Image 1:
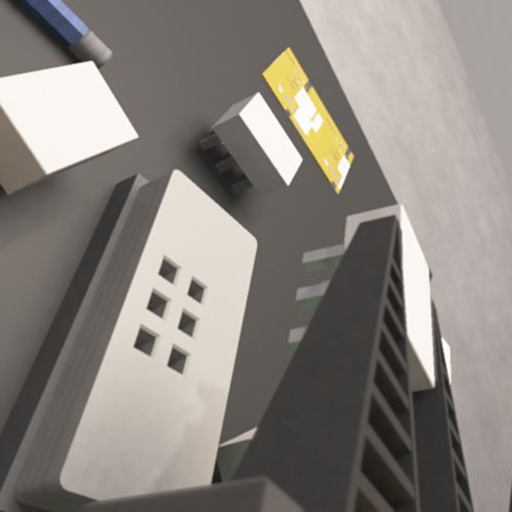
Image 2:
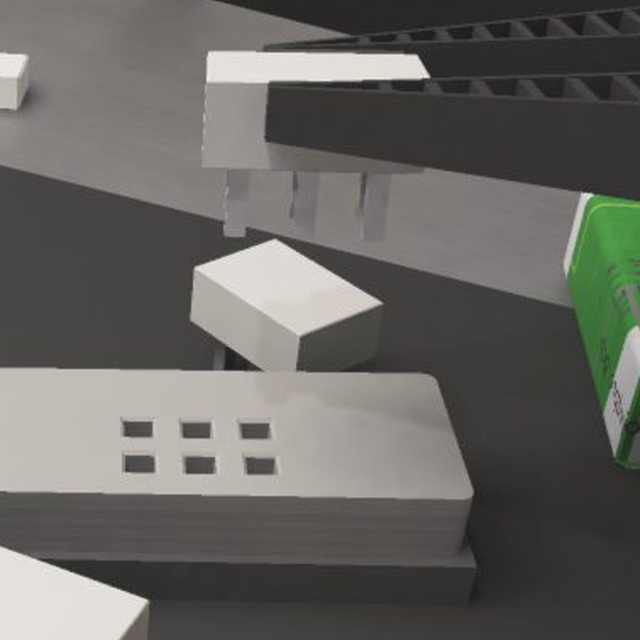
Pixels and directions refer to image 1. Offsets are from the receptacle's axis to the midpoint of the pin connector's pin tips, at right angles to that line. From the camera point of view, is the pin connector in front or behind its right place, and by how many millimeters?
In front, 9.2 mm

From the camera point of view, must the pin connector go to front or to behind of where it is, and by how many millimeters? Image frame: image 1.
To behind, 9.2 mm

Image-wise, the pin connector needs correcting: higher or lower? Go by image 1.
Higher

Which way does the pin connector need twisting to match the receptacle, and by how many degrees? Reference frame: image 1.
Counterclockwise, 5°

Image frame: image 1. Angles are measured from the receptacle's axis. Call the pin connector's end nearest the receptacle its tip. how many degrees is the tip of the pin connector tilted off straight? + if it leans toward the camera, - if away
+8°

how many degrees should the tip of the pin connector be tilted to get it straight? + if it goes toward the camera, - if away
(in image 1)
-8°

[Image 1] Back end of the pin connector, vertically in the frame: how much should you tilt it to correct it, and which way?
7°, up

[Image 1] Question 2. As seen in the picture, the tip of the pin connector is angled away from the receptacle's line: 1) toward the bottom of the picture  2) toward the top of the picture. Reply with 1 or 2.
2

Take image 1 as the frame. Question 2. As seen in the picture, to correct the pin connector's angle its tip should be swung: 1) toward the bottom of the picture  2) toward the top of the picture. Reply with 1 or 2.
1
